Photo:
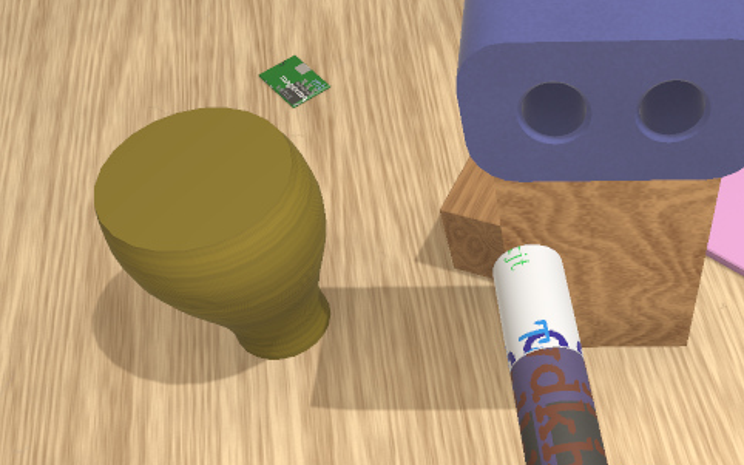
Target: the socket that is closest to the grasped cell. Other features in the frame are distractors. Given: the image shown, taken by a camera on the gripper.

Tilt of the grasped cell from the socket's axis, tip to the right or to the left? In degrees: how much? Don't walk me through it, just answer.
10.5 degrees left

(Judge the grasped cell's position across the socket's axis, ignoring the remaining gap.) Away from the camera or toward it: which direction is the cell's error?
Toward the camera.

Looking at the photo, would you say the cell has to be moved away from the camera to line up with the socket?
Yes

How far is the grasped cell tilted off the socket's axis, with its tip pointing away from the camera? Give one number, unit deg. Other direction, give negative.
1.1

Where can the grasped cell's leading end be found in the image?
(527, 266)

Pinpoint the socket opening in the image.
(554, 114)

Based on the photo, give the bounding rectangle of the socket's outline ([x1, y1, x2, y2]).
[521, 86, 586, 139]

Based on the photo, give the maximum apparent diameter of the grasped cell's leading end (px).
67

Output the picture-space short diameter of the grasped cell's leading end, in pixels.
44

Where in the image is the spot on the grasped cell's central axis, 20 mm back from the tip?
(549, 379)

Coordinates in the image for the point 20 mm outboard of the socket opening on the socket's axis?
(552, 197)

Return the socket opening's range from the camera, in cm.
14.7 cm

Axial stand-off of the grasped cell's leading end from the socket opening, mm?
39.2 mm

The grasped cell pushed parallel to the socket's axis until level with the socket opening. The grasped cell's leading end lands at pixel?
(533, 87)
